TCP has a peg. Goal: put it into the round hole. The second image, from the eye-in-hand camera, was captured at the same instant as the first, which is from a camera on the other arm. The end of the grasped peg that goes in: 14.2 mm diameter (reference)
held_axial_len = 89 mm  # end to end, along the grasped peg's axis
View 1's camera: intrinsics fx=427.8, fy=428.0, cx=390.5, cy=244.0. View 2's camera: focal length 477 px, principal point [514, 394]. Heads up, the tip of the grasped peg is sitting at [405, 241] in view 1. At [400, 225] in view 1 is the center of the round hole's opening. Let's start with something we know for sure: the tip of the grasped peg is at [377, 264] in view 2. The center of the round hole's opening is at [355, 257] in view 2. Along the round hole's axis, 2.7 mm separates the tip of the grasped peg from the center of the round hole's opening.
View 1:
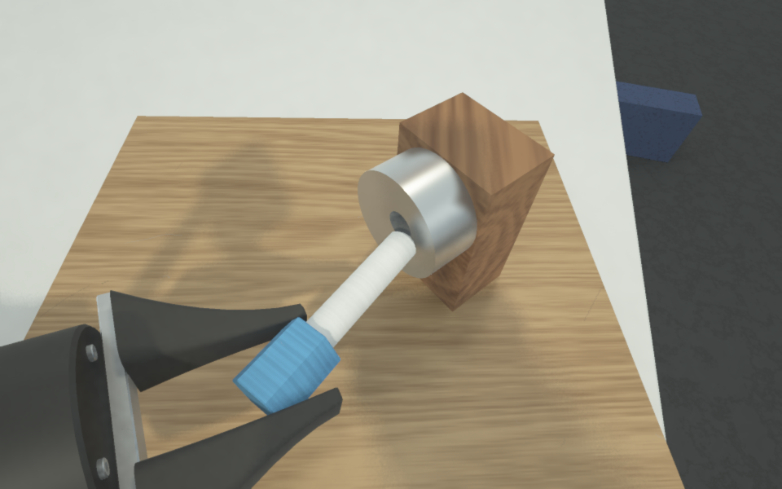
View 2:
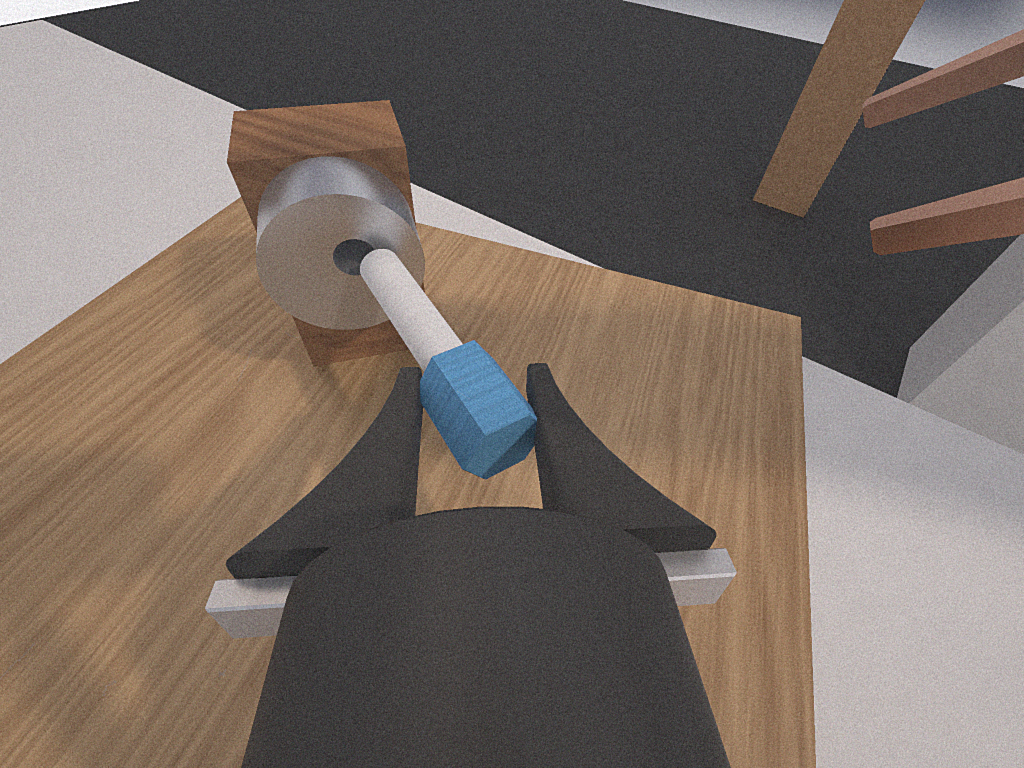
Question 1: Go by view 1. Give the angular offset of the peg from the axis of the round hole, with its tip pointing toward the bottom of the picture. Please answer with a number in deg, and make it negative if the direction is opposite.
-12.7

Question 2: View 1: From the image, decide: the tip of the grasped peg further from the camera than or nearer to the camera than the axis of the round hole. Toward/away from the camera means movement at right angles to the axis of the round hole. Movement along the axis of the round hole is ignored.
nearer

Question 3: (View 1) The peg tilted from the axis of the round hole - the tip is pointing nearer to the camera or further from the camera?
further

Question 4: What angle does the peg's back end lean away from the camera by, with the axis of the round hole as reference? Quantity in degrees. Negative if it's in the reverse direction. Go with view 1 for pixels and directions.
-7.2

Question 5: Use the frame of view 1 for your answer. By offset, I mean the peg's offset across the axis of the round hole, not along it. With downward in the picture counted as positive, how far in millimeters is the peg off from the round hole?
+7.1 mm
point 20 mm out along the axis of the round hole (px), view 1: [364, 247]
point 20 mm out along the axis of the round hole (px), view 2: [361, 293]
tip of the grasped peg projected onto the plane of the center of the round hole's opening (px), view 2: [376, 259]
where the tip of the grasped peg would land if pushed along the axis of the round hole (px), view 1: [409, 238]
